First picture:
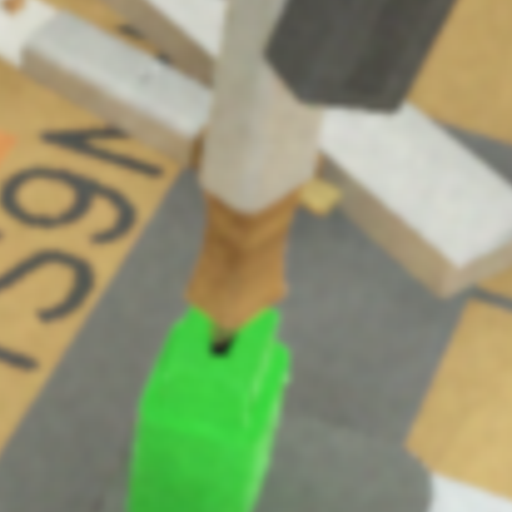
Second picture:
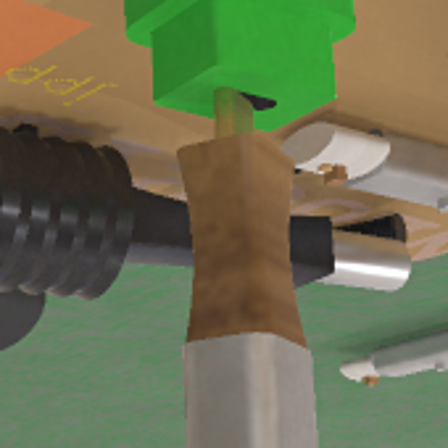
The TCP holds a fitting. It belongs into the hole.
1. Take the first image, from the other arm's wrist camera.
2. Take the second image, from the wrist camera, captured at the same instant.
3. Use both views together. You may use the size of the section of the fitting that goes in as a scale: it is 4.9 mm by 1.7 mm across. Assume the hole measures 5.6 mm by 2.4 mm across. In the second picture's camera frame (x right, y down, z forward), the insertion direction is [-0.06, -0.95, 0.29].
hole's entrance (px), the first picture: (223, 339)
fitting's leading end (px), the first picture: (228, 329)
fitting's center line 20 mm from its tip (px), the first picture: (256, 173)
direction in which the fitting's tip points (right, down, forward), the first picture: [-0.04, 0.63, 0.78]
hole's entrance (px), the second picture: (245, 100)
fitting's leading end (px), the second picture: (233, 97)
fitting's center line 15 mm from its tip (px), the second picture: (244, 284)
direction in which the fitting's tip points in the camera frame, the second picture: [-0.06, -0.95, 0.29]
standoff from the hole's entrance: 0.2 mm
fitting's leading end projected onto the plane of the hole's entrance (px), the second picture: (232, 96)
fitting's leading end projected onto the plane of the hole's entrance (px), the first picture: (228, 330)
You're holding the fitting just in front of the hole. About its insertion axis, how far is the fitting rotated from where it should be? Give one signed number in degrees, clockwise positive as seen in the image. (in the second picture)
+27.5°
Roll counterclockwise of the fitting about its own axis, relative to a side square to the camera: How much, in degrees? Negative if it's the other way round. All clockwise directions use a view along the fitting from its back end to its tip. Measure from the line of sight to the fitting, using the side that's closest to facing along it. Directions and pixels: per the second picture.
23.6
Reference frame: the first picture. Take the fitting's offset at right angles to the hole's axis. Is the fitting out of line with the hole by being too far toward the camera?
No
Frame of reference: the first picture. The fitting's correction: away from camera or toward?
Toward the camera.
